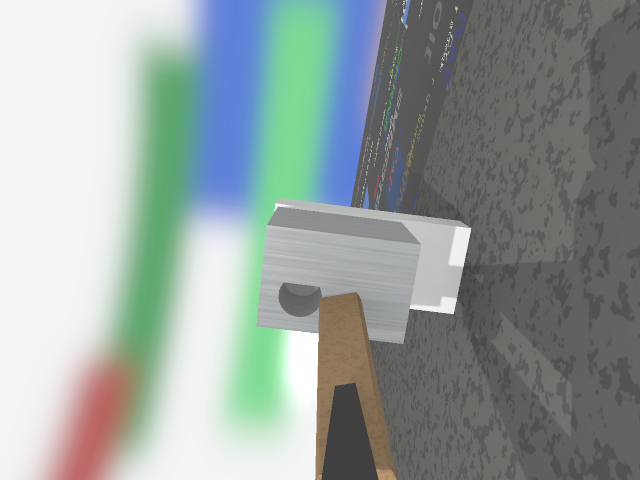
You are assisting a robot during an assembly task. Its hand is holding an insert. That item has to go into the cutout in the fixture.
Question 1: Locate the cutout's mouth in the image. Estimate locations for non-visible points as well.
[300, 296]
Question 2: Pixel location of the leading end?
[340, 306]
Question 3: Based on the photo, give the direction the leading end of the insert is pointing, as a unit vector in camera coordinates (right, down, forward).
[0.01, -0.27, 0.96]
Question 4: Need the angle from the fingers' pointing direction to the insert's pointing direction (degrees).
3 degrees
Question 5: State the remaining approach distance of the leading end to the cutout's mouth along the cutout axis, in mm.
2 mm
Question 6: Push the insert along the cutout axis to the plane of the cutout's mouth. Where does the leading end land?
[340, 304]
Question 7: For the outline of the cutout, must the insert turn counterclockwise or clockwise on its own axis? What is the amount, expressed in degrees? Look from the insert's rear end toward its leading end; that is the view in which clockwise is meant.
clockwise, 17 degrees
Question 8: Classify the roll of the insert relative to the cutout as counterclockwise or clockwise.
counterclockwise
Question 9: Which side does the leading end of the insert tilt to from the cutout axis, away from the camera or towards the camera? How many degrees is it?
towards, 3 degrees
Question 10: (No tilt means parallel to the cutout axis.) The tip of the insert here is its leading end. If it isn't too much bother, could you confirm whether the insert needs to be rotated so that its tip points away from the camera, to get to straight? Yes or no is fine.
Yes
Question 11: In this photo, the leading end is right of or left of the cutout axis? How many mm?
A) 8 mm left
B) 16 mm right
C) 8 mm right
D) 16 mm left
B
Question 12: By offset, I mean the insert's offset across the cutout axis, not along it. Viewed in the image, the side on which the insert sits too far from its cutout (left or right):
Right
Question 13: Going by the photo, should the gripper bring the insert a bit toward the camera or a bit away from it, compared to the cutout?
A bit toward the camera, 3 mm.
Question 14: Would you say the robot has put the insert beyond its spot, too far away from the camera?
Yes
